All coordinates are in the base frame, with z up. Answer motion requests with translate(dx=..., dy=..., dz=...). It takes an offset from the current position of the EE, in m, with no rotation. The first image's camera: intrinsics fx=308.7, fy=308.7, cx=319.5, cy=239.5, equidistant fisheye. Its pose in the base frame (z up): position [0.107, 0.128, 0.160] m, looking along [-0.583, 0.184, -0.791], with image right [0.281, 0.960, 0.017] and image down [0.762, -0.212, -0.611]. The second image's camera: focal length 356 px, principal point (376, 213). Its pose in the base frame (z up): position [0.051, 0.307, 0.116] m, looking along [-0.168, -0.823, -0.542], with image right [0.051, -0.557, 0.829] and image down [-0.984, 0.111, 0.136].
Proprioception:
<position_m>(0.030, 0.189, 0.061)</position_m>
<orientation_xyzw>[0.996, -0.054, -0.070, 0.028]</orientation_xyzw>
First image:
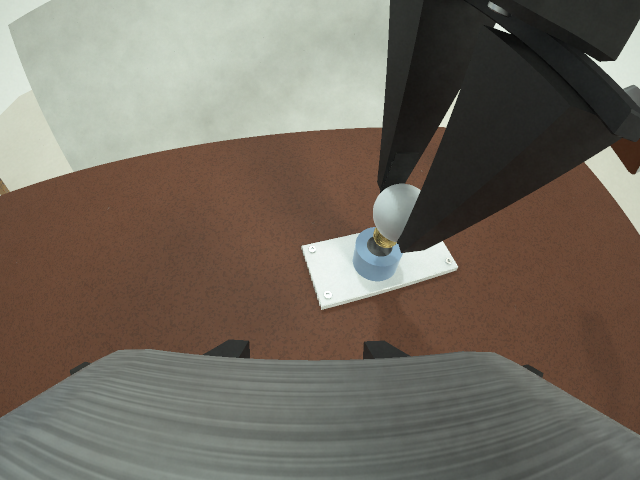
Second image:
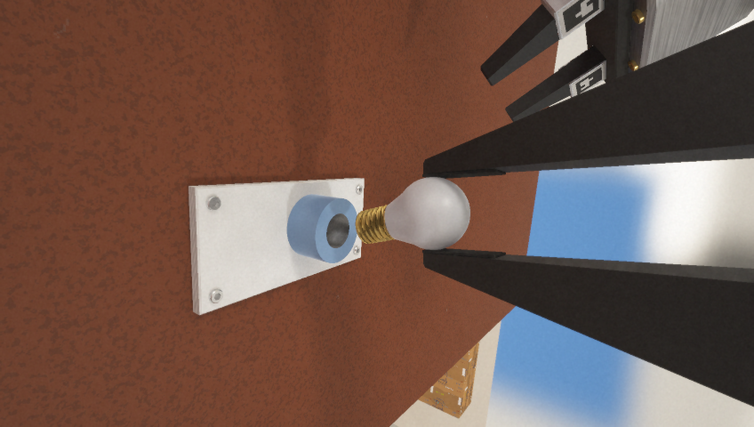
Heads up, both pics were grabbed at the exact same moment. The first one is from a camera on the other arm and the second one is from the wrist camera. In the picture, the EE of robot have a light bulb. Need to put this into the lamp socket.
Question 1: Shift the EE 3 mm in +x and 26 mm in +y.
translate(dx=0.003, dy=0.026, dz=0.000)
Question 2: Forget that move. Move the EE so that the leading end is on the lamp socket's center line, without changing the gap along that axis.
translate(dx=-0.004, dy=0.001, dz=0.000)
